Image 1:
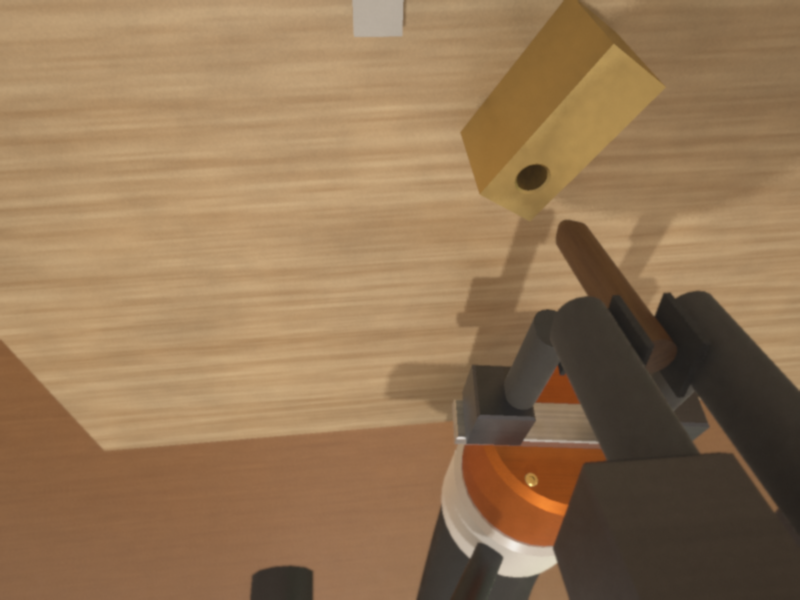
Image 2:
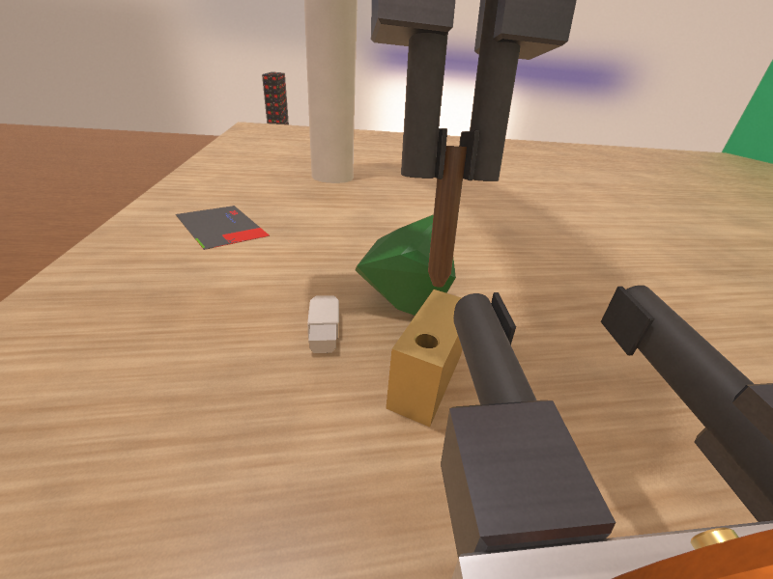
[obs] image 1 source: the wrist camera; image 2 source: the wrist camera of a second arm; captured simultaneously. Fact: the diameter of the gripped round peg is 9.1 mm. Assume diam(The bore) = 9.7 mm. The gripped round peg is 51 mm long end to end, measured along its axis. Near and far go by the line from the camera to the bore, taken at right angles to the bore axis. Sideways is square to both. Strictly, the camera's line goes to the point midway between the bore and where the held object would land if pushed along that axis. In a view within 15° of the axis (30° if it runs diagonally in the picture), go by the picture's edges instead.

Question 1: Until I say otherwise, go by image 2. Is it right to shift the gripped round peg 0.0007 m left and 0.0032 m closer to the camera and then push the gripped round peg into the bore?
Not yet. Tilt the gripped round peg's tail end 3° right and 10° closer to the camera, pivoting on its leading end. Then make that move, and push it straight in.
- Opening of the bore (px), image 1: (532, 179)
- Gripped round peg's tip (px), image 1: (565, 226)
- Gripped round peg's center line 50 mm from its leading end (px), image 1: (650, 352)
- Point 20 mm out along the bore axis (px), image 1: (550, 220)
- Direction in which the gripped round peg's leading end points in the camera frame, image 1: [-0.09, -0.61, 0.79]
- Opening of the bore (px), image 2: (426, 339)
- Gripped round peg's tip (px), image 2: (438, 285)
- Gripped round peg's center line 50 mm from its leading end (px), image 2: (453, 149)
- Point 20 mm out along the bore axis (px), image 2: (433, 301)
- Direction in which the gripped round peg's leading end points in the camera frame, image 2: [-0.06, 0.92, 0.39]
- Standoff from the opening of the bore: 0.0260 m
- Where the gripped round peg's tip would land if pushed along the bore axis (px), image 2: (429, 335)
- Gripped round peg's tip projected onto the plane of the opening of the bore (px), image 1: (540, 171)
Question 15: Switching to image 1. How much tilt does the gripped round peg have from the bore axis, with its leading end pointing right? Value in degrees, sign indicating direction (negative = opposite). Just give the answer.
-5
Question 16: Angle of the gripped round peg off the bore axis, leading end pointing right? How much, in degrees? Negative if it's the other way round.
-5
